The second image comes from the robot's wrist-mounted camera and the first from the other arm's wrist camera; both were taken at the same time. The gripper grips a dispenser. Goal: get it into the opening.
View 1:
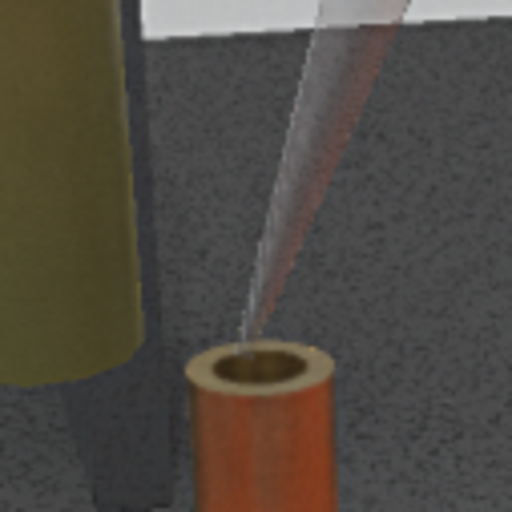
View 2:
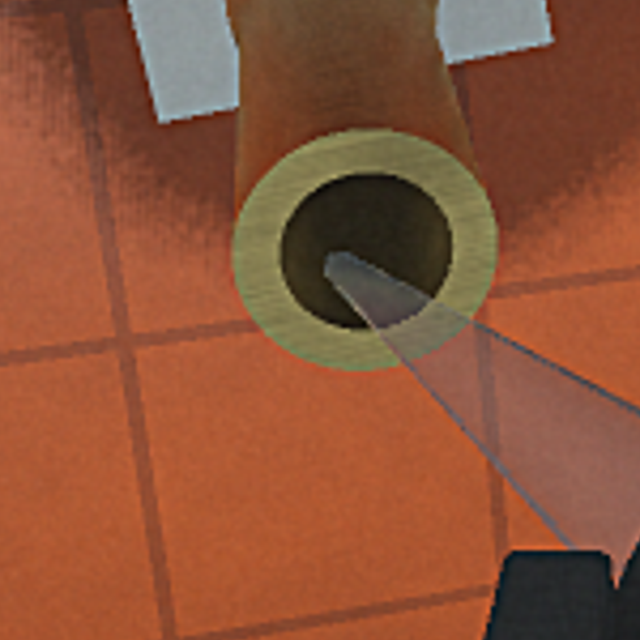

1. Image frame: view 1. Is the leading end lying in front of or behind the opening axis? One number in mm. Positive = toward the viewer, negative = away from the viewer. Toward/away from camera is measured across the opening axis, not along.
0
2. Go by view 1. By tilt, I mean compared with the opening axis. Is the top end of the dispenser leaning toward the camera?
No
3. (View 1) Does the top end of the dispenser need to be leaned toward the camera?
Yes
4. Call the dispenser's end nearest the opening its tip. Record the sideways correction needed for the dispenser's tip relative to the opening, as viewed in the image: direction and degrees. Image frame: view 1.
Right, 20.8°
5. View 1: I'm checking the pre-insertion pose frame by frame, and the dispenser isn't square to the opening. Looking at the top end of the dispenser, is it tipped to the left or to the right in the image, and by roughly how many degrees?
To the right, about 20.8°
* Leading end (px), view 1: (243, 354)
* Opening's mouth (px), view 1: (260, 367)
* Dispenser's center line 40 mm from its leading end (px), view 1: (346, 53)
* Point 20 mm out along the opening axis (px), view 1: (253, 215)
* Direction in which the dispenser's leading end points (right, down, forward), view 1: [-0.35, 0.88, 0.33]
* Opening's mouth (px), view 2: (367, 252)
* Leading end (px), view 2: (338, 265)
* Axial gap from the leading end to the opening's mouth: 2 mm
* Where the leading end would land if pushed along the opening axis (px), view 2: (337, 255)
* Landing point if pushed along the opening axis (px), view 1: (243, 368)
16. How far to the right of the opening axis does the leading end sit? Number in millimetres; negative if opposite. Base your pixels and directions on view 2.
-2
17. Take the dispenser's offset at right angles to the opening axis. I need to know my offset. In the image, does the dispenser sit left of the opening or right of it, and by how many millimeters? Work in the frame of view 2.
Left of it, 2 mm
